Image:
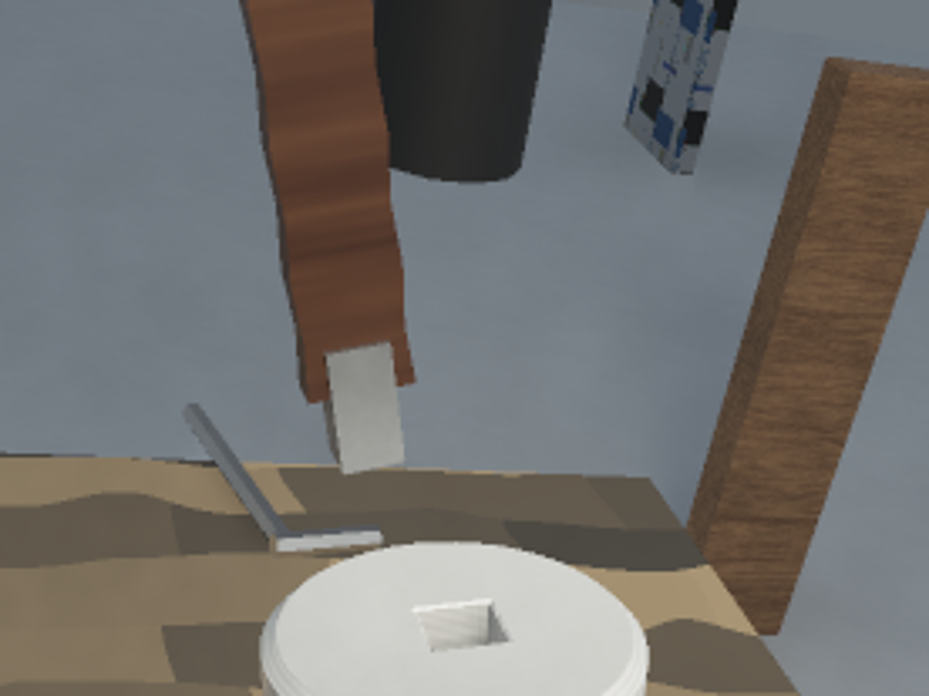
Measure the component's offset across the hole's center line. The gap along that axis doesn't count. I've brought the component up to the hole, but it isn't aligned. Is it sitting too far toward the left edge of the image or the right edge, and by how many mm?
The left edge, 5.7 mm

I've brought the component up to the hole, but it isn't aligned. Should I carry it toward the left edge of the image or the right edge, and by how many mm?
The right edge, 5.7 mm

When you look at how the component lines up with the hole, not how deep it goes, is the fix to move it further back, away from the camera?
No

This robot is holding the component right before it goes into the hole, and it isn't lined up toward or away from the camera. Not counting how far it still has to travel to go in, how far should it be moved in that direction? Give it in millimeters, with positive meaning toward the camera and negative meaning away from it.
+12.7 mm

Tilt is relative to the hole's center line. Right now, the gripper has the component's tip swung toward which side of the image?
Right

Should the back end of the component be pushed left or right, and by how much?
Right, 7°
